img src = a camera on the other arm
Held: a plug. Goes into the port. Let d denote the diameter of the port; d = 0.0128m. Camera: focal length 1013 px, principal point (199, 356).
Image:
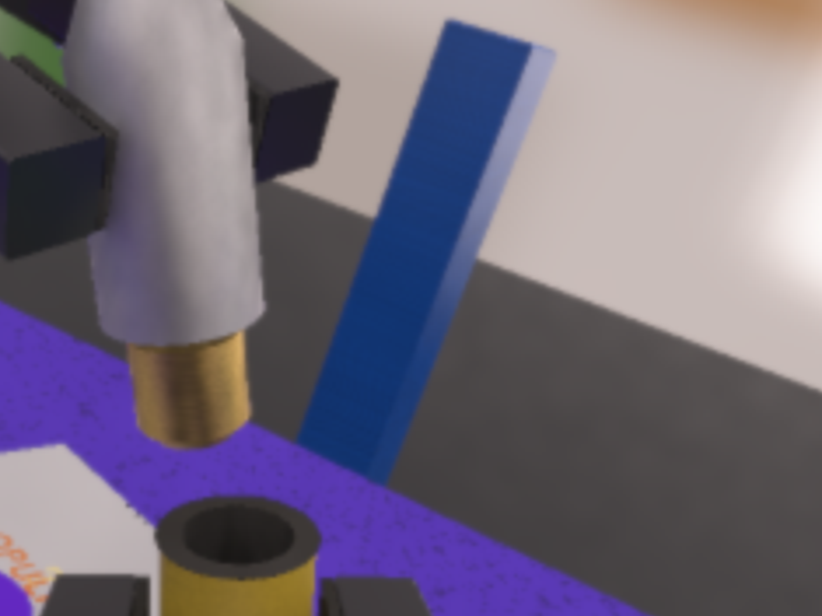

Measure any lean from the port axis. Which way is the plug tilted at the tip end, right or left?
Right
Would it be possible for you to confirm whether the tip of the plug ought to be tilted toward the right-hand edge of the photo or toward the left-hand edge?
It ought to be tilted toward the left-hand edge.
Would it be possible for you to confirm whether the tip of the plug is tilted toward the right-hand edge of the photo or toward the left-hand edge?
It is tilted toward the right-hand edge.
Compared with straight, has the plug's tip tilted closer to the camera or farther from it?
Farther from the camera.
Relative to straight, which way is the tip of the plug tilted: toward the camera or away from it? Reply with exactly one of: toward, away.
away
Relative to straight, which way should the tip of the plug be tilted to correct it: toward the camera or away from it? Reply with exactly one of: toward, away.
toward
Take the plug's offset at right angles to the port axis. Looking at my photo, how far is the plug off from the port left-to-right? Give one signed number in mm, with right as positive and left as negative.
-5 mm
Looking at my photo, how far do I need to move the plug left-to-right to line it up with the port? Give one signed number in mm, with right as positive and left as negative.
+5 mm
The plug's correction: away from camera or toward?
Toward the camera.
